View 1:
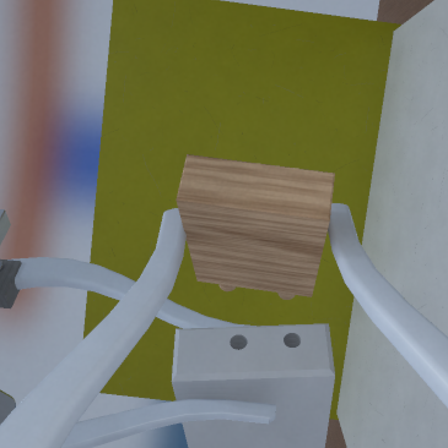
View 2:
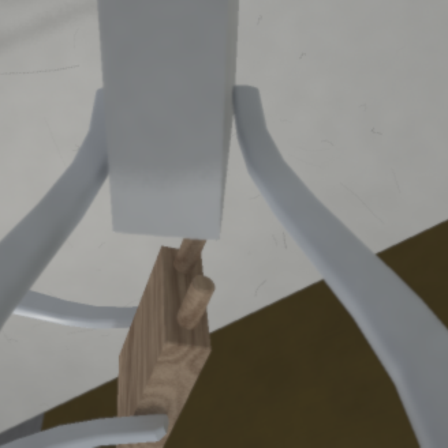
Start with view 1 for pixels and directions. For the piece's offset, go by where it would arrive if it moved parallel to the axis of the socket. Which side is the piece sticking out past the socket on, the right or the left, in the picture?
left
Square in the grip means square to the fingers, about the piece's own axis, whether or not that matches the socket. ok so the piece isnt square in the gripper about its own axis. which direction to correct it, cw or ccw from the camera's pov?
ccw
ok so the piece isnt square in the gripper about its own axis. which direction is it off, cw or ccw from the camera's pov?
cw
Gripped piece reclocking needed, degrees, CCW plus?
+10°
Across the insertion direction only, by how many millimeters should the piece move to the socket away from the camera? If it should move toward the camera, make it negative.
-2 mm
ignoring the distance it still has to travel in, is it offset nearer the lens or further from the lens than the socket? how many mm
further from the lens, 2 mm
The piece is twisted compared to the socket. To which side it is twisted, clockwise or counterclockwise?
Clockwise
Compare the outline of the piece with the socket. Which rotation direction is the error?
Clockwise
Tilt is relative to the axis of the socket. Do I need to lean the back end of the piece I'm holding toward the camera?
No.
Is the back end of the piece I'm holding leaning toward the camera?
Yes.
